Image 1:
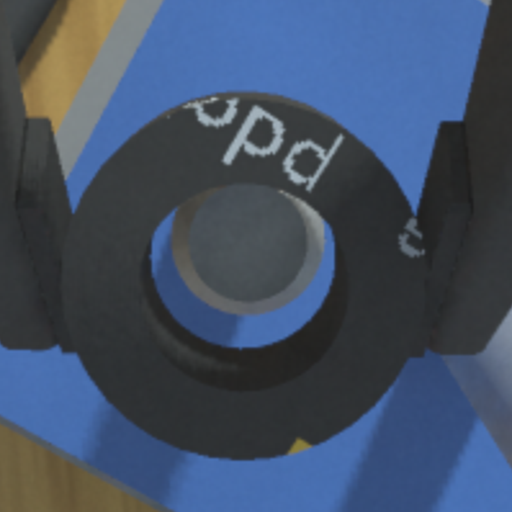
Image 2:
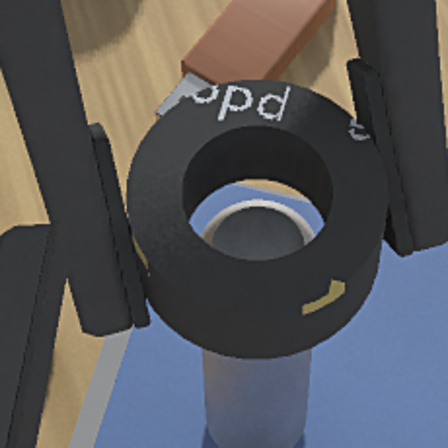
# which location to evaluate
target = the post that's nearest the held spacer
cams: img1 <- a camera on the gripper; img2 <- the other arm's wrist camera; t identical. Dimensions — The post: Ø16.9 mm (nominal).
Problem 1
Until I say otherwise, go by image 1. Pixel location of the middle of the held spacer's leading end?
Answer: (243, 259)

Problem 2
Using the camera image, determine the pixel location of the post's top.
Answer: (247, 243)

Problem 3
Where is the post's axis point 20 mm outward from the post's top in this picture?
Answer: (249, 285)

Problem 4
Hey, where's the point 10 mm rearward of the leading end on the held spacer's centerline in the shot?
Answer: (243, 280)

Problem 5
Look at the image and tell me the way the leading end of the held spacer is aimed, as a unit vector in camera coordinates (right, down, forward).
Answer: [0.00, -0.37, 0.93]

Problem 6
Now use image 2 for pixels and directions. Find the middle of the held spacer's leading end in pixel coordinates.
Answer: (256, 243)

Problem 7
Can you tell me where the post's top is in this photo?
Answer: (258, 248)

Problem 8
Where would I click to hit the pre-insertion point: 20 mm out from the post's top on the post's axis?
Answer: (258, 178)

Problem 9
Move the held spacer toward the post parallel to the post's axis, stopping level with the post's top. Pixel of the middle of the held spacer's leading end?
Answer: (256, 255)

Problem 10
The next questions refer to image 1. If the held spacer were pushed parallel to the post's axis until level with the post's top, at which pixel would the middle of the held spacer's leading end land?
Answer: (243, 252)

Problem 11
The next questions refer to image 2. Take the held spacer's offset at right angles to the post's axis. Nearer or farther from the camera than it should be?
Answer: nearer

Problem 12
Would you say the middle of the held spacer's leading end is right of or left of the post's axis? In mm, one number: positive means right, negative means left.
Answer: -0.2
